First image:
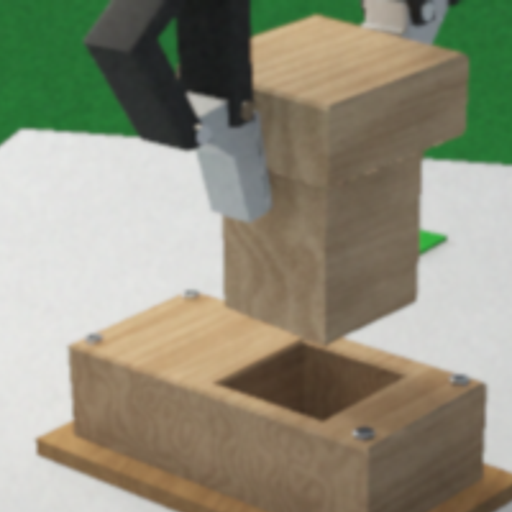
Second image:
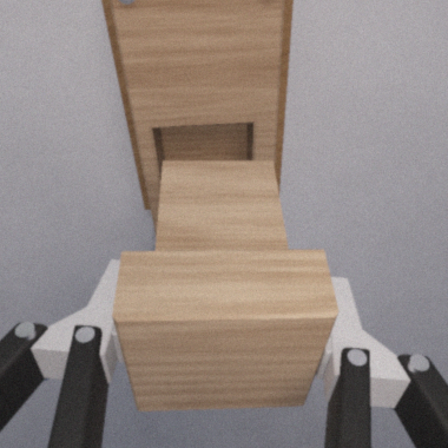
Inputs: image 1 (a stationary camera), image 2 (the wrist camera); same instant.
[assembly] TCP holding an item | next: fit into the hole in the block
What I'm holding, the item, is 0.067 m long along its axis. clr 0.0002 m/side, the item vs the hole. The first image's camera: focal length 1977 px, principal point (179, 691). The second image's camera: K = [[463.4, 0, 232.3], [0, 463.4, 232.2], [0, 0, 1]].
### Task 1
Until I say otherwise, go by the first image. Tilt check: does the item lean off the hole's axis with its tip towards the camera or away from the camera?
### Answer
away
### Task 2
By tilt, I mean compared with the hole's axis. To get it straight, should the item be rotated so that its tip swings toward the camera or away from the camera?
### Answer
Toward the camera
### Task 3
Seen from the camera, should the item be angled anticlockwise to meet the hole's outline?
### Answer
Yes
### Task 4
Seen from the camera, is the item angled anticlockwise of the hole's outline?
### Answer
No
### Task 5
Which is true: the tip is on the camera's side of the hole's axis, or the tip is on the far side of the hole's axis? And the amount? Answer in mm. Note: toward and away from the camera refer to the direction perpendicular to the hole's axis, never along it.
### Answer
far side, 2.9 mm
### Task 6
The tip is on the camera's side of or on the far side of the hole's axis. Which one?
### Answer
far side
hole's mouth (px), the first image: (312, 377)
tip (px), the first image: (320, 307)
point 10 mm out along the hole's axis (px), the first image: (312, 343)
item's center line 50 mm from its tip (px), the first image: (321, 124)
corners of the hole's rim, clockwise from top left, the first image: (216, 382), (303, 339), (408, 372), (322, 419)
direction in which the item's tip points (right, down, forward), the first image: [0.03, 0.82, 0.58]
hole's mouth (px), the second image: (206, 167)
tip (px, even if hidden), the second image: (217, 199)
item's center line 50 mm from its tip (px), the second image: (222, 316)
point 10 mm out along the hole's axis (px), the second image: (206, 184)
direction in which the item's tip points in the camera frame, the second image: [-0.05, -0.73, 0.68]
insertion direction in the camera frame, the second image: [-0.07, -0.71, 0.70]
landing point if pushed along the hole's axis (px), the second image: (215, 166)
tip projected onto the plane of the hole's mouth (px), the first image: (320, 373)
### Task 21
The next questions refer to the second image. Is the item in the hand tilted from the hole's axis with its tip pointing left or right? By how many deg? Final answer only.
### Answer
right, 1°
